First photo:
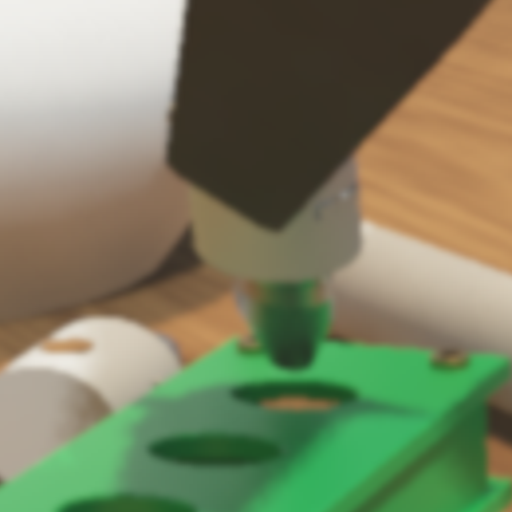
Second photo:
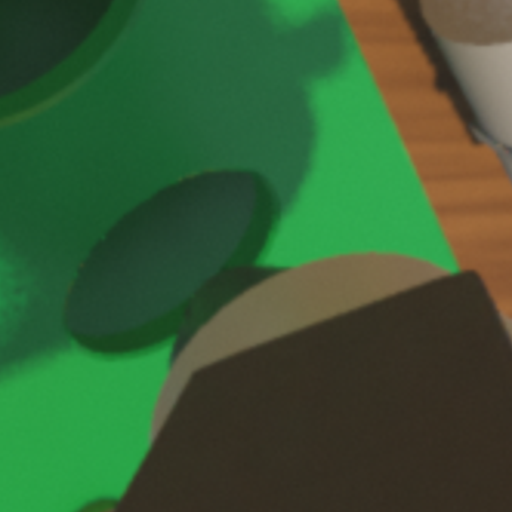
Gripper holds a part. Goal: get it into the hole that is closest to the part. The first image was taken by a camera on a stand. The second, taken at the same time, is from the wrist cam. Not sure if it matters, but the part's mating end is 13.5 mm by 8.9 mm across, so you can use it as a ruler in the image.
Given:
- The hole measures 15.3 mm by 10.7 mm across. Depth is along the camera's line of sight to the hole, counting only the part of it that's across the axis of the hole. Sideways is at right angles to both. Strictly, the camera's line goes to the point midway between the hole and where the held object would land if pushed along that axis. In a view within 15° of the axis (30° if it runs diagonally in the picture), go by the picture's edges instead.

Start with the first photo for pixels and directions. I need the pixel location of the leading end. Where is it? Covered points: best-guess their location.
(290,360)
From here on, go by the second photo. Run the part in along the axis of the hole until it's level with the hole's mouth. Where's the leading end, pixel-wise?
(213,276)
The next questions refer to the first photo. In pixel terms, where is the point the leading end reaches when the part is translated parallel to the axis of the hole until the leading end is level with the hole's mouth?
(291,384)
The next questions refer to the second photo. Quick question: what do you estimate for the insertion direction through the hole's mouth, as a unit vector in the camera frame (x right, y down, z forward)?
[-0.57, -0.40, 0.72]
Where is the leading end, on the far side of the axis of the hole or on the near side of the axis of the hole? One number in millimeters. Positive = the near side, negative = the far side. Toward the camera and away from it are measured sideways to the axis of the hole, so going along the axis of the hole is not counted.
-3
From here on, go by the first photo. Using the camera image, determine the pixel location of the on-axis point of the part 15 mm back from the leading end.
(278,245)
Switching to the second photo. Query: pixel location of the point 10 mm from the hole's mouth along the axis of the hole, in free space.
(255,344)
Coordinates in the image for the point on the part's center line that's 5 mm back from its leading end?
(264,328)
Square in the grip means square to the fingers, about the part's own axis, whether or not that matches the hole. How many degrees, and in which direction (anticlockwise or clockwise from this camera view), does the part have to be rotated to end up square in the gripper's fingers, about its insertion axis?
21°, anticlockwise
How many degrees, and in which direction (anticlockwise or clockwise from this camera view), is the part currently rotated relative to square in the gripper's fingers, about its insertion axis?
21°, clockwise
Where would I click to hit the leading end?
(235,298)
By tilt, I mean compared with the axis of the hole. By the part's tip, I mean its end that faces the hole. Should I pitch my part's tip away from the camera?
No.
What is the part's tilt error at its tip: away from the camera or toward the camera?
The tip is off by 14° away from the camera.
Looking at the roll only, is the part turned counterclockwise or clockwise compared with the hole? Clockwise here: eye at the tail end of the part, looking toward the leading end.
clockwise
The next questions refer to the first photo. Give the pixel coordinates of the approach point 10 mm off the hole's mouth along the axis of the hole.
(290,308)
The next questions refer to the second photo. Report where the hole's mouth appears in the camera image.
(175,264)
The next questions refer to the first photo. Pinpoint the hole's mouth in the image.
(294,392)
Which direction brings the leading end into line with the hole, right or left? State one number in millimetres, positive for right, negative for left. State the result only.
0
